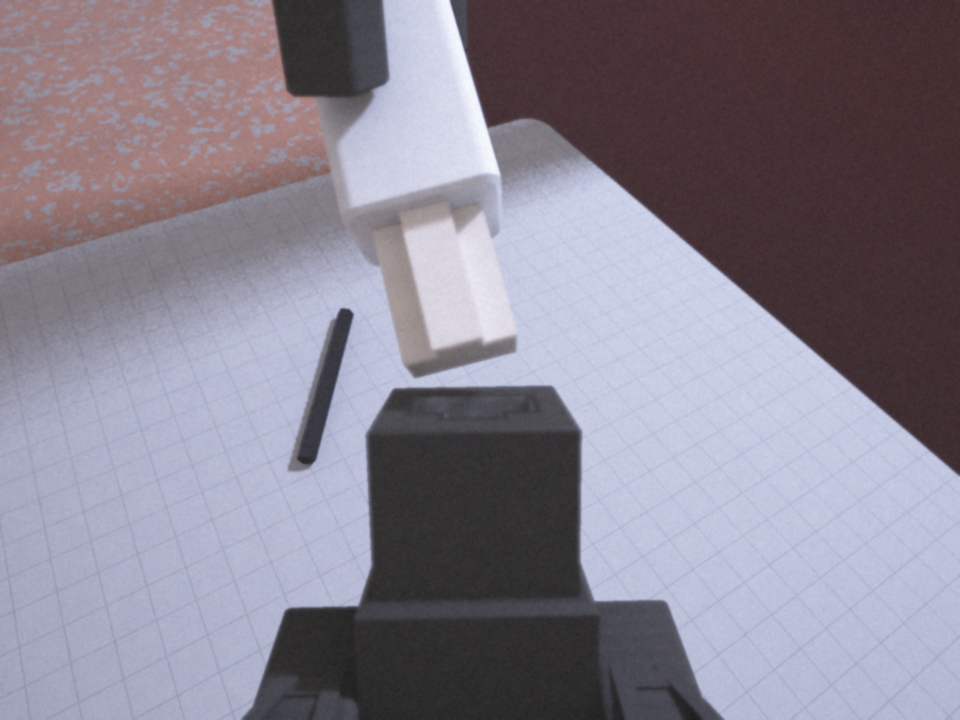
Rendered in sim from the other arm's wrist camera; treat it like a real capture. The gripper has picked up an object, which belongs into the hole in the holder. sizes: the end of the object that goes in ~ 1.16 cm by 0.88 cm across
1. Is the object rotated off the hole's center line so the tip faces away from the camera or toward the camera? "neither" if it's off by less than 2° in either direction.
toward
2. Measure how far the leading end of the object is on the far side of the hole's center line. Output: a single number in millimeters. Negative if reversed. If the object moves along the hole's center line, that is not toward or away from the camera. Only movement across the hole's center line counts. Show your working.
Tip at (463, 358), hole at (473, 403)
Gap along the axis ≈ 4.3 mm
Pushed straight in, it lands at (464, 399)
Its miss has a component of 4.7 px away from the camera
Scale that way ≈ 2.21 px/mm
Offset = 4.7 / 2.21 = 2.1 mm
Answer: +2.1
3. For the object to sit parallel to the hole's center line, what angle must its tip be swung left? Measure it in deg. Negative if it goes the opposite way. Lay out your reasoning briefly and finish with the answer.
Tip at (463, 358)
30 mm back along its center line: (399, 110)
If it were straight, that would be at (457, 46)
The difference has a component of 65.0 px left
At about 9.6 px/mm, that's 65.0 / 9.6 = 6.8 mm
Its back end leans asin(6.8 / 30) = 13° that way, so its tip points right
Answer: +13
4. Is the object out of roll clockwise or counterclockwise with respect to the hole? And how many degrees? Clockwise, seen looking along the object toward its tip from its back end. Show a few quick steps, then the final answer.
Across its tip, its midline runs from (408, 373) to (518, 344)
Matched to the hole, that would run from (408, 372) to (518, 344)
So it's rolled about 1° clockwise
Answer: 1° clockwise
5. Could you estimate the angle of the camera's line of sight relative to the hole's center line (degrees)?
77
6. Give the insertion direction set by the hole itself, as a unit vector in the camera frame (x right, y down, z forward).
[0.01, 0.99, 0.16]
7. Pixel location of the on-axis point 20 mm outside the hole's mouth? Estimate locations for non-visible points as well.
(470, 199)
